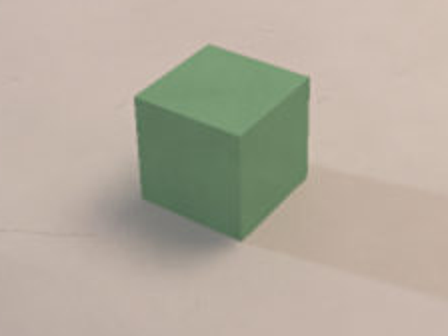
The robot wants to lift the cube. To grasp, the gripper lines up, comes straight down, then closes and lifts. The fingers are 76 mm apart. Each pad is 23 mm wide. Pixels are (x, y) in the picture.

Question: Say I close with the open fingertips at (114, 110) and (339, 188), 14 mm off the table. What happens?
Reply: It's held firmly, and lifts cleanly.
